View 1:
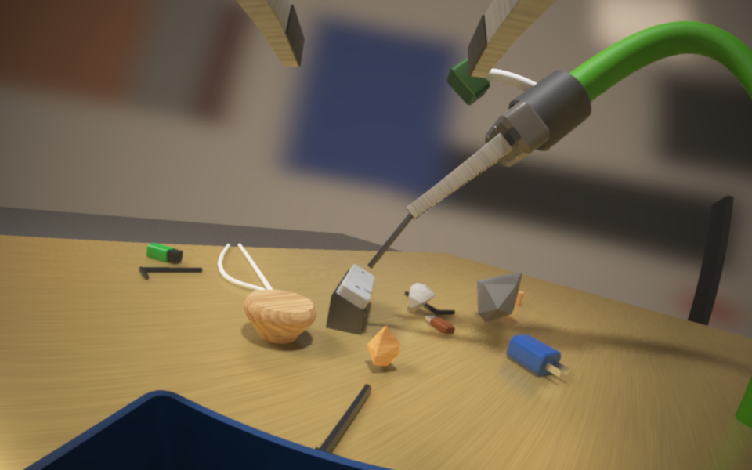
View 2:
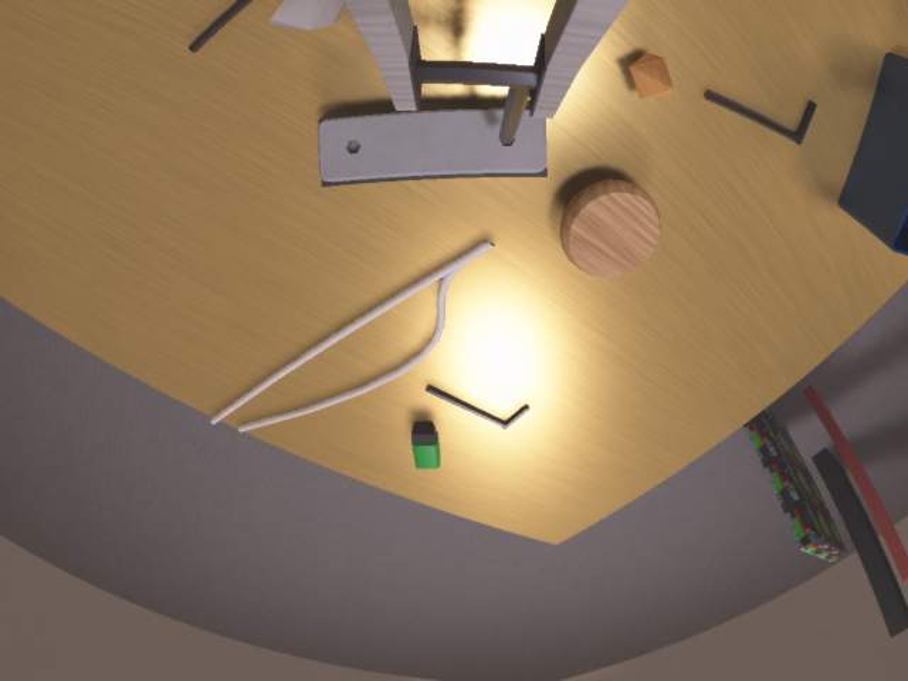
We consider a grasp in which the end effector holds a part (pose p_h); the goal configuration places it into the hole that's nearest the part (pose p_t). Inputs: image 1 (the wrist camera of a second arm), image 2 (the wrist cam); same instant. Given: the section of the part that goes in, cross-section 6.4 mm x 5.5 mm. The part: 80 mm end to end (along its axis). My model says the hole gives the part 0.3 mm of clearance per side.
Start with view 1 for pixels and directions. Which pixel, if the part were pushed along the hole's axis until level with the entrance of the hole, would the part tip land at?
(357, 285)

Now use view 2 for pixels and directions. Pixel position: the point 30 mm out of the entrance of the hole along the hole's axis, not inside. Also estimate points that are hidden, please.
(515, 131)

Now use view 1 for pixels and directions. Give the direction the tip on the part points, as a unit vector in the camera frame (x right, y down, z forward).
[-0.63, 0.78, 0.05]

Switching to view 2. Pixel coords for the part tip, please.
(506, 137)

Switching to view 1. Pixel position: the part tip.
(369, 267)

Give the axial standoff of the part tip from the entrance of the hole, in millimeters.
21.8 mm

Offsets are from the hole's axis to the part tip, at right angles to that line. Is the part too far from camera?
Yes

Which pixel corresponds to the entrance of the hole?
(358, 287)

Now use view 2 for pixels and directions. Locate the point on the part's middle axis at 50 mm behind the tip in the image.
(515, 104)

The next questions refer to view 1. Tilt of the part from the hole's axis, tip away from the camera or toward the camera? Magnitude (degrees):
Toward, 3°

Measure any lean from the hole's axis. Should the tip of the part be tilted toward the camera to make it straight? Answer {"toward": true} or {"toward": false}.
{"toward": false}

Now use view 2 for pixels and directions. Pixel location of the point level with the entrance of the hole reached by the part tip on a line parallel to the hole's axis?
(501, 143)

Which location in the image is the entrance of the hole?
(507, 139)

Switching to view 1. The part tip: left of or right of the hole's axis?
Left

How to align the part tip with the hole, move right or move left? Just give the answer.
Right

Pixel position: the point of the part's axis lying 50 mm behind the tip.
(403, 225)

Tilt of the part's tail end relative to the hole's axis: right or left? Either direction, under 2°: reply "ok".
Right

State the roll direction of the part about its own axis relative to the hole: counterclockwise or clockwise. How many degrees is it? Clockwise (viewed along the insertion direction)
Clockwise, 5°

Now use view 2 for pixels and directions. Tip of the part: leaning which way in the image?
Right

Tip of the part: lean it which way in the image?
Left
